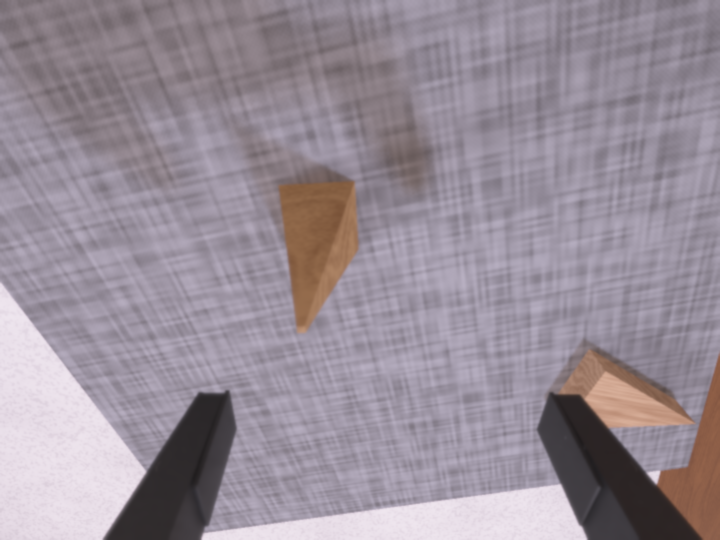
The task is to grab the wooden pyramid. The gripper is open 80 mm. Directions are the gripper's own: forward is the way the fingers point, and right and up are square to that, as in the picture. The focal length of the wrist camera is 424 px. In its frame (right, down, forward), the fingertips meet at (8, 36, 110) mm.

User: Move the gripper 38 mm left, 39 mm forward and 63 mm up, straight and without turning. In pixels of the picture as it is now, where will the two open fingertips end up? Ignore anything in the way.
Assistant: (91, 122) and (397, 127)

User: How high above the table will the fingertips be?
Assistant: 37 mm

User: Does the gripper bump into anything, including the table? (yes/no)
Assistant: no
